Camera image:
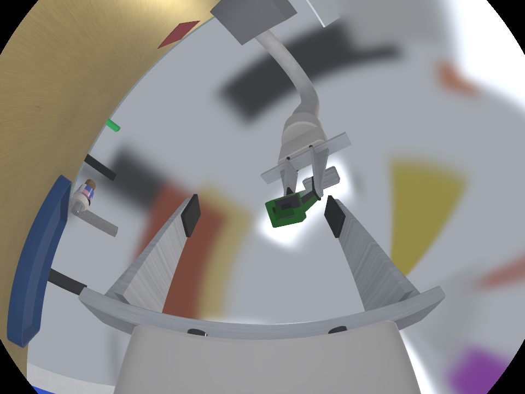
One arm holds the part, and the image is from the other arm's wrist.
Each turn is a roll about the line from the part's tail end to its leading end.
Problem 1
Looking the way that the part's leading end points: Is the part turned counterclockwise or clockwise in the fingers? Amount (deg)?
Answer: Counterclockwise, 5°
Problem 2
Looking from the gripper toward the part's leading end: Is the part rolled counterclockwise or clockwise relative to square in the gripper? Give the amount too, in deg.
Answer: Counterclockwise, 5°
